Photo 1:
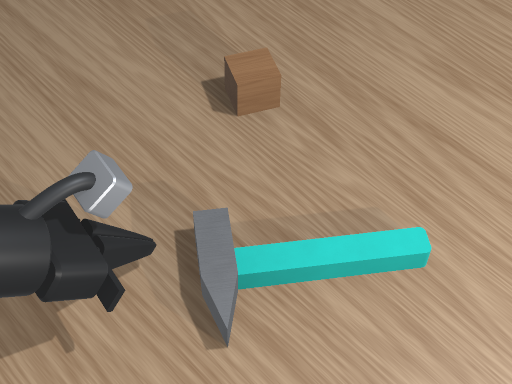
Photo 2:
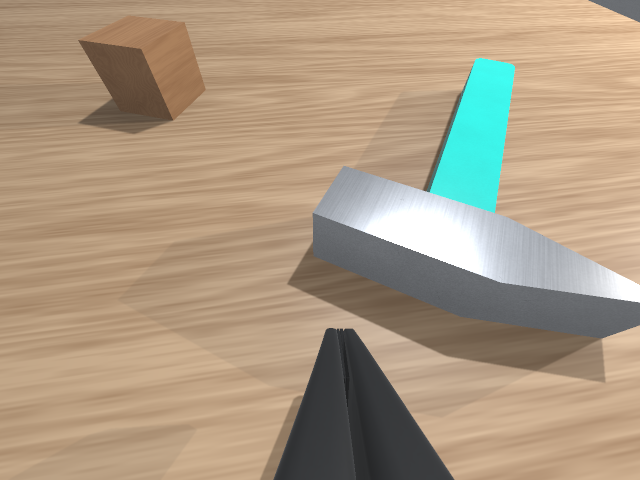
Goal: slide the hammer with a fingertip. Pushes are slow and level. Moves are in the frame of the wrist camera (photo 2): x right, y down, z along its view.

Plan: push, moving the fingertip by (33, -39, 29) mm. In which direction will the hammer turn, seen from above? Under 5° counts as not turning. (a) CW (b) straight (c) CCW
a

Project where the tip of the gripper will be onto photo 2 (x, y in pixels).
(413, 223)

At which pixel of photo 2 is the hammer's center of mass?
(438, 236)
